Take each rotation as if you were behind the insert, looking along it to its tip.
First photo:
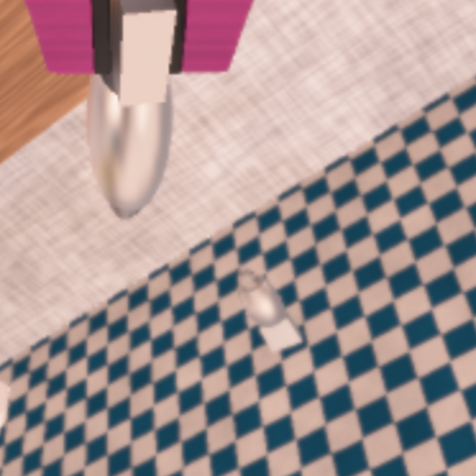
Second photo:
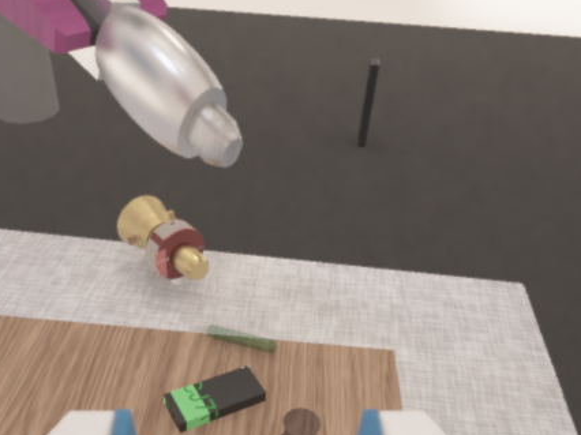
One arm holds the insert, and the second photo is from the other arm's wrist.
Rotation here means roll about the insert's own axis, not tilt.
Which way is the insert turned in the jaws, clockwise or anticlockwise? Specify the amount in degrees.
Anticlockwise, 10°
